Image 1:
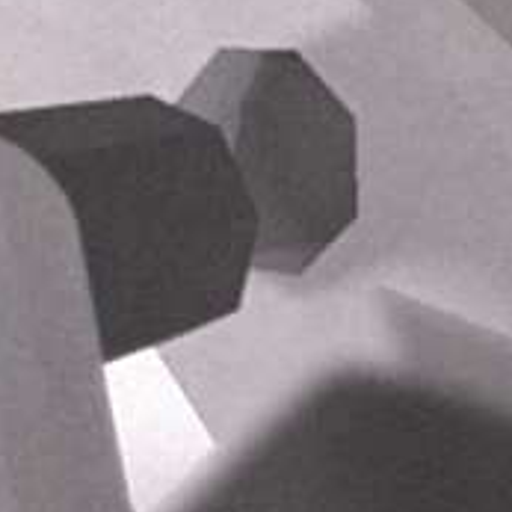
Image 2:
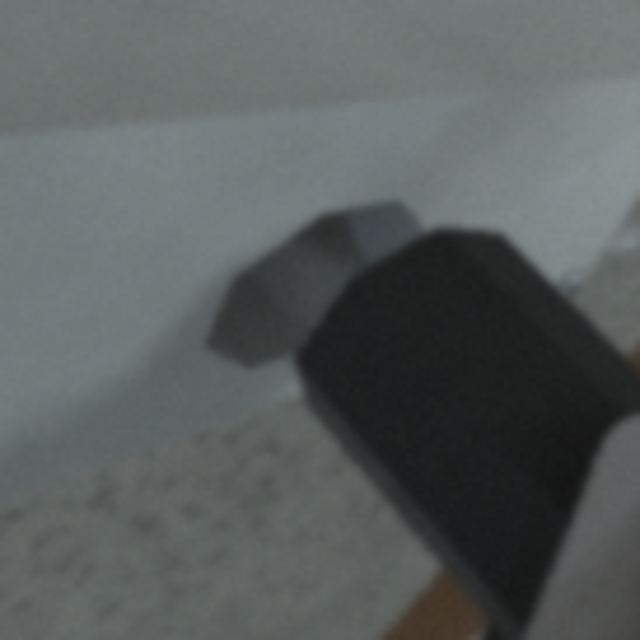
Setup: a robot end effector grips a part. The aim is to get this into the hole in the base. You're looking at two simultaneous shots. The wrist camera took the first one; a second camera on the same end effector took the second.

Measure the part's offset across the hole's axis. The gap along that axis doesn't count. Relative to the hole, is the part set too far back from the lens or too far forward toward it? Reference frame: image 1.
Too far back from the lens, 6.4 mm.
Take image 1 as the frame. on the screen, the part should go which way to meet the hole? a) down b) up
b
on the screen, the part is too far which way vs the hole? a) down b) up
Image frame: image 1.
a
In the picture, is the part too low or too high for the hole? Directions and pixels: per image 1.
It's too low in the picture.
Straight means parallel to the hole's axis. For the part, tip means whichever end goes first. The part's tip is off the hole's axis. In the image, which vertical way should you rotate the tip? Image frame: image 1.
Down
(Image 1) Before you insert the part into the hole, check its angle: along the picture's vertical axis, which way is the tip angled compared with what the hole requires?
Up
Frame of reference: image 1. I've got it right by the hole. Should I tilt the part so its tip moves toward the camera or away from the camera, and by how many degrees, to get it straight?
Tip away from the camera, 3.1°
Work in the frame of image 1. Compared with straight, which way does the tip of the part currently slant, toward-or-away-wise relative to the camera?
Toward the camera
